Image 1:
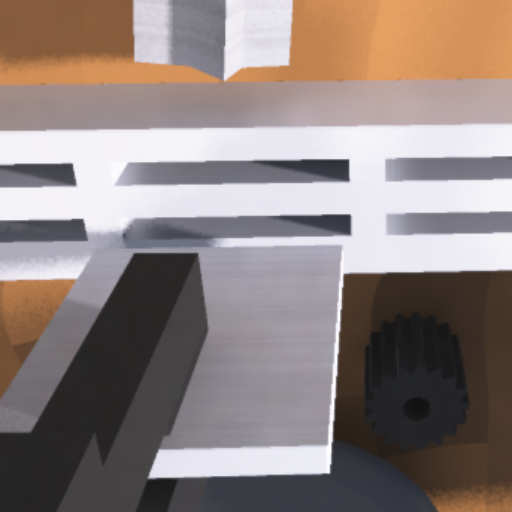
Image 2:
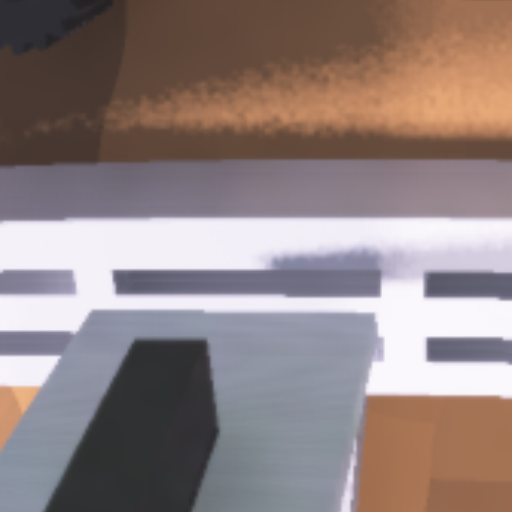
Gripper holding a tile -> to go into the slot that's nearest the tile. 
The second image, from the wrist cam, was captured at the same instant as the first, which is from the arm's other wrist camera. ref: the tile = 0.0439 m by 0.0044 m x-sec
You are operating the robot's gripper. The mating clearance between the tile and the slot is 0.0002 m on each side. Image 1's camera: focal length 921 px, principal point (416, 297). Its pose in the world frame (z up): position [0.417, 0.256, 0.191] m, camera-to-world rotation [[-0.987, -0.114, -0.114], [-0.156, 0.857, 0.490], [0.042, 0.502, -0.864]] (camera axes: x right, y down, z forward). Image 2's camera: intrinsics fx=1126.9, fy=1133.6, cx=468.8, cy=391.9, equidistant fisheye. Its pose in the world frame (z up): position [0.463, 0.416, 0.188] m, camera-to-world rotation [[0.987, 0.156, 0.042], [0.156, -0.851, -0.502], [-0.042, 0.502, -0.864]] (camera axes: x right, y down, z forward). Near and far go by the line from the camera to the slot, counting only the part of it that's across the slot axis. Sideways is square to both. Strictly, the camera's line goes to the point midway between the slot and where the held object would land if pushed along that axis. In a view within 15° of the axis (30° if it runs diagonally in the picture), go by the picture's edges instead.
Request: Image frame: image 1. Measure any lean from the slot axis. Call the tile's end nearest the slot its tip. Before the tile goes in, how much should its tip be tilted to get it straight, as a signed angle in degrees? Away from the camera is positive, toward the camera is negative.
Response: -2°

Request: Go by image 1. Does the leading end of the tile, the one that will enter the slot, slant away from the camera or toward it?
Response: away

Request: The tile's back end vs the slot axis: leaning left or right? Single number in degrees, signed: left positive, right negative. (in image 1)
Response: +1

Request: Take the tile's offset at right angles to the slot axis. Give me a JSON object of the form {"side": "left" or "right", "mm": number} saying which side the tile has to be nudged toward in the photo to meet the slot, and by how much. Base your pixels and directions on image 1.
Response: {"side": "right", "mm": 1.2}

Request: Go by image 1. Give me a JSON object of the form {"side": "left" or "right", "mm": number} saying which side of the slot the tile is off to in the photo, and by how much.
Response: {"side": "left", "mm": 1.2}

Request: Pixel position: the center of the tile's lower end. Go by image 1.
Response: (221, 257)

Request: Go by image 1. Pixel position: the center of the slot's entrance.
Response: (236, 227)

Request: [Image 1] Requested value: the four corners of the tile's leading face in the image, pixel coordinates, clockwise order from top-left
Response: (96, 248), (342, 244), (343, 265), (100, 270)

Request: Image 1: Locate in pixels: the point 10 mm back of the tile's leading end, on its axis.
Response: (212, 282)

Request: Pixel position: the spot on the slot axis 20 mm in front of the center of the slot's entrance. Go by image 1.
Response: (222, 277)

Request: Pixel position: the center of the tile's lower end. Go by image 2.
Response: (231, 322)

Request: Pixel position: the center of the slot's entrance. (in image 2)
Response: (243, 282)

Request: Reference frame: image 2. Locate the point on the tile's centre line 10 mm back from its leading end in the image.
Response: (215, 357)

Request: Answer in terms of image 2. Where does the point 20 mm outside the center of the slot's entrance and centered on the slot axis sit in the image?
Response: (213, 341)

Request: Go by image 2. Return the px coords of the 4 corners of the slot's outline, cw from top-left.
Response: (111, 269), (380, 270), (381, 297), (115, 295)

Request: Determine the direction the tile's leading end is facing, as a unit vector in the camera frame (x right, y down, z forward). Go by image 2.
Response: [0.04, -0.53, 0.84]

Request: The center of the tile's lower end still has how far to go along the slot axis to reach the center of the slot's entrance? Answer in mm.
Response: 13.3 mm

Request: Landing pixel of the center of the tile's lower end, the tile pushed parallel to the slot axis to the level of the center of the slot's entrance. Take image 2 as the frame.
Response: (250, 285)

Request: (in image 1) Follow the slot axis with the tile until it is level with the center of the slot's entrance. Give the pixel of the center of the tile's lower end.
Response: (231, 225)
